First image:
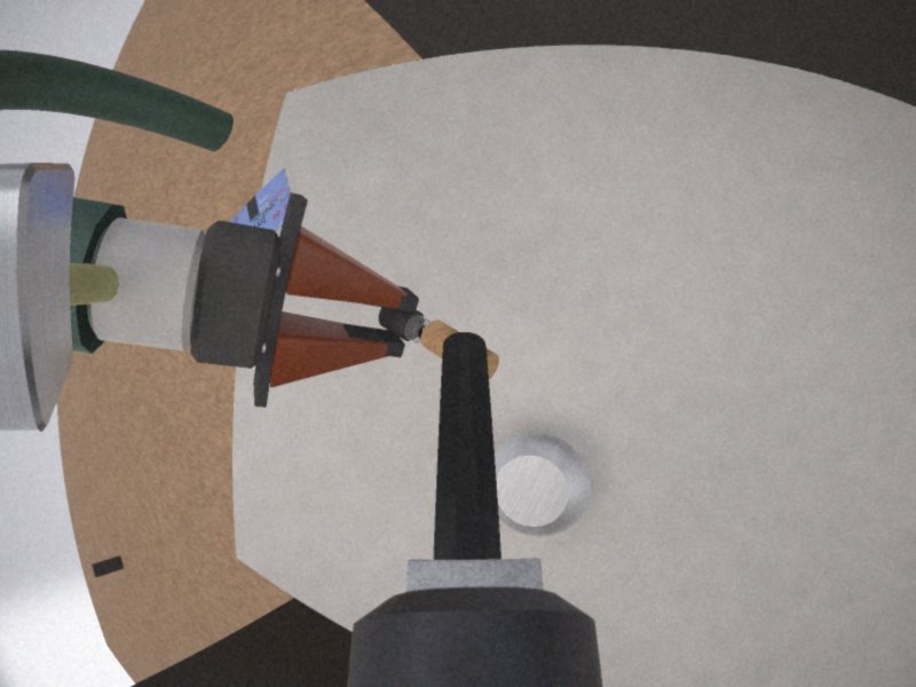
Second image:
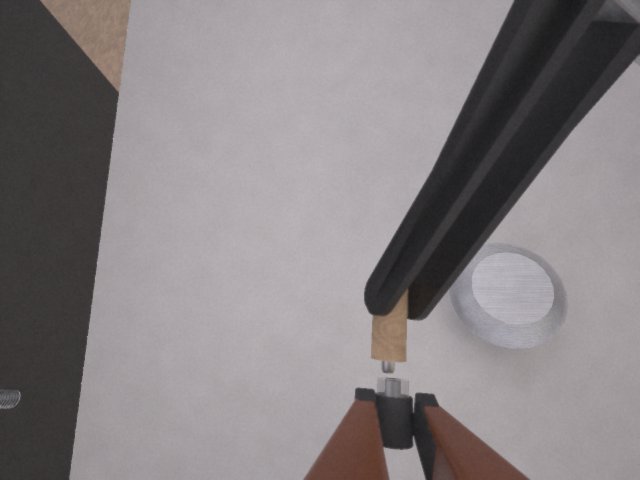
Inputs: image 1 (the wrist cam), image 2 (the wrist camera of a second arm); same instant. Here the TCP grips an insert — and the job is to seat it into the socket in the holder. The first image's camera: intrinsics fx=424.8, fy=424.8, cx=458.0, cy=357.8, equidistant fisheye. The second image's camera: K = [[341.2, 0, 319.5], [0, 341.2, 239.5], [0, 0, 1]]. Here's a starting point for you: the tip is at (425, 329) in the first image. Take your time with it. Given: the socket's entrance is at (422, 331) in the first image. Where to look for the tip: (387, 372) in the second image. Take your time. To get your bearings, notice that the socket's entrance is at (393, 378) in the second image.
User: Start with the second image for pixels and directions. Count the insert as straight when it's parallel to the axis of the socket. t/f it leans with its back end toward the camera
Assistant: true
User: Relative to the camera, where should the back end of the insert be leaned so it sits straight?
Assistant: Away from the camera
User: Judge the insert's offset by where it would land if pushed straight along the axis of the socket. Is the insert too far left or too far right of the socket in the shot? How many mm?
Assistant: Left, 2.1 mm
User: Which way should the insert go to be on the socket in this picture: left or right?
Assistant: right
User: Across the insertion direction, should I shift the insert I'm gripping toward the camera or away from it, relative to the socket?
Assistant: I should shift it away from the camera.
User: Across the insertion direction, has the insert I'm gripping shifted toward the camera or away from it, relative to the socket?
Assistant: It has shifted toward the camera.
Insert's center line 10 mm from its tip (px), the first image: (439, 338)
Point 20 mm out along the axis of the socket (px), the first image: (453, 349)
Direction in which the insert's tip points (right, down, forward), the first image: [-0.70, -0.45, 0.55]
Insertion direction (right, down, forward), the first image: [-0.75, -0.44, 0.48]
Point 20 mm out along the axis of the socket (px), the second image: (393, 329)
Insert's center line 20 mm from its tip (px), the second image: (389, 323)
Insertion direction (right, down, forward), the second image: [-0.07, 0.96, -0.29]
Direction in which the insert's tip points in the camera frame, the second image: [-0.07, 0.98, -0.20]
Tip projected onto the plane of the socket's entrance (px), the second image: (387, 378)
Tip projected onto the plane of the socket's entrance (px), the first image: (422, 327)
